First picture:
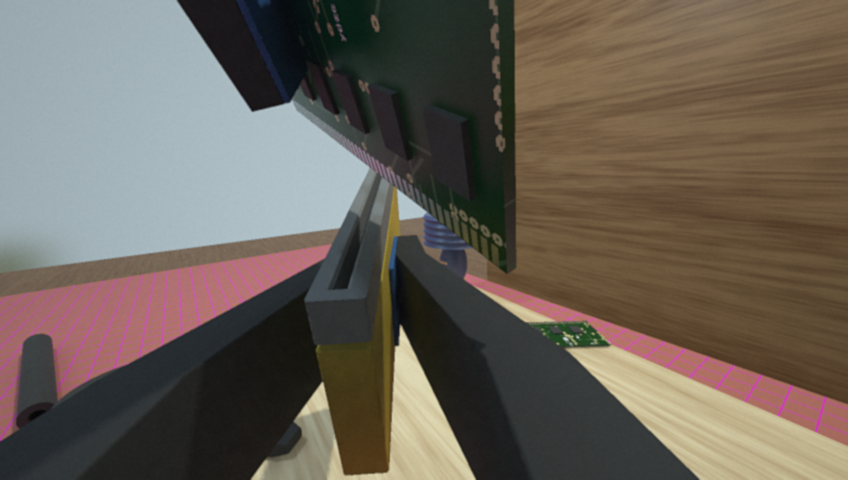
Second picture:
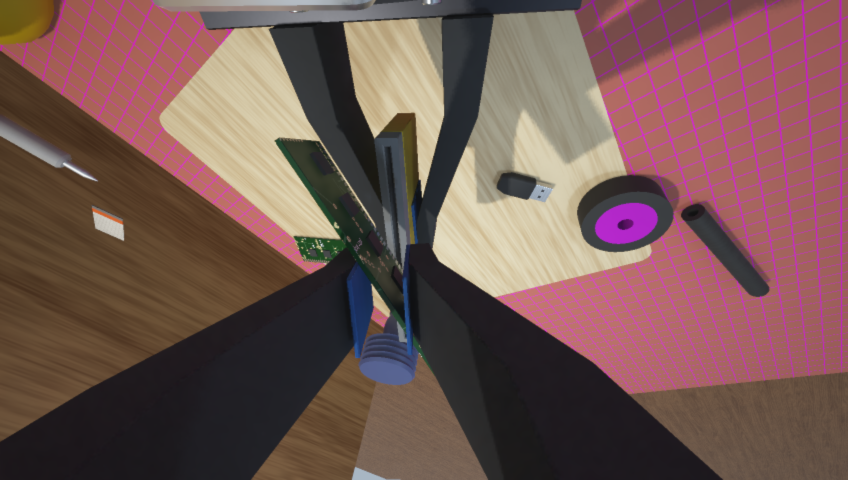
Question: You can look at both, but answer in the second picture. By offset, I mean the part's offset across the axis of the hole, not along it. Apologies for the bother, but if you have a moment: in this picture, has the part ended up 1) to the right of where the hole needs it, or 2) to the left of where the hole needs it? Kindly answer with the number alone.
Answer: 2
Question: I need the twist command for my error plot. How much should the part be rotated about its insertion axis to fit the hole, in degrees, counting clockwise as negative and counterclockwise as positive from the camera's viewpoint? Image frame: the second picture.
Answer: -29°
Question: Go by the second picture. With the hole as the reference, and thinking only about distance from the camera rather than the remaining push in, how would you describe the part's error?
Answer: Closer to the camera than the target
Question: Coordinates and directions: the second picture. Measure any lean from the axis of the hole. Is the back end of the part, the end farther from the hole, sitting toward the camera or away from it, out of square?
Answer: Toward the camera
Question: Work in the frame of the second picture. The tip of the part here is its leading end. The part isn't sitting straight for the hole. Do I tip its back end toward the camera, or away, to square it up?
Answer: Away
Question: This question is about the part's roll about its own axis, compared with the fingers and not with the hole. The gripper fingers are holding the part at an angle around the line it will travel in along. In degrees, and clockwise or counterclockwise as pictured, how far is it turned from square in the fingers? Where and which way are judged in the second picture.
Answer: 28 degrees, counterclockwise
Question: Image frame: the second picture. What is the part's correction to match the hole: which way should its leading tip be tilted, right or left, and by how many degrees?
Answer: Right, 3 degrees
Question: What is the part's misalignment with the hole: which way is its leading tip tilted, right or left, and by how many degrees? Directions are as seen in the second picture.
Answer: Left, 3 degrees
